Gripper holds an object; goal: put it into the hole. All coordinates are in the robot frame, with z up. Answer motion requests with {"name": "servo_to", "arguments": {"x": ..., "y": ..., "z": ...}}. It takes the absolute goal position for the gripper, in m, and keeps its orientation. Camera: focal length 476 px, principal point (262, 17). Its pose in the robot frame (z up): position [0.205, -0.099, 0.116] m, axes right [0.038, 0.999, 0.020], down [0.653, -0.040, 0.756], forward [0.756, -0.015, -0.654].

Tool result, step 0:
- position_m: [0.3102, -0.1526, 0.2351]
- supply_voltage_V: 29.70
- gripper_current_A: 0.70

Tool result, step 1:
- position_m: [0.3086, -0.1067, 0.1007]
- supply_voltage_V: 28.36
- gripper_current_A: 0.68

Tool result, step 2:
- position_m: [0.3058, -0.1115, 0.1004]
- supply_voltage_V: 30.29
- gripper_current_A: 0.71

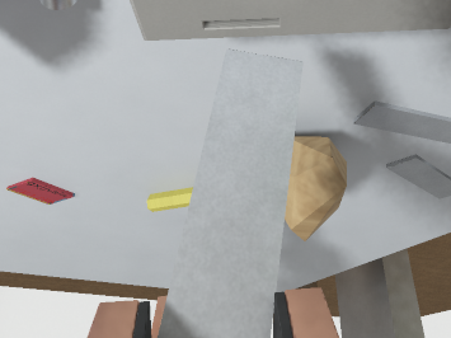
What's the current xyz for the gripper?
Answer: [0.3058, -0.1115, 0.1004]
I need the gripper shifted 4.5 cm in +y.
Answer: {"name": "servo_to", "arguments": {"x": 0.3058, "y": -0.0665, "z": 0.1004}}
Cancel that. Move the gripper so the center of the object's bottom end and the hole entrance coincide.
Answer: {"name": "servo_to", "arguments": {"x": 0.3057, "y": -0.1174, "z": 0.0892}}
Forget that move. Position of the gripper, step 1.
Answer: [0.3086, -0.1067, 0.1007]
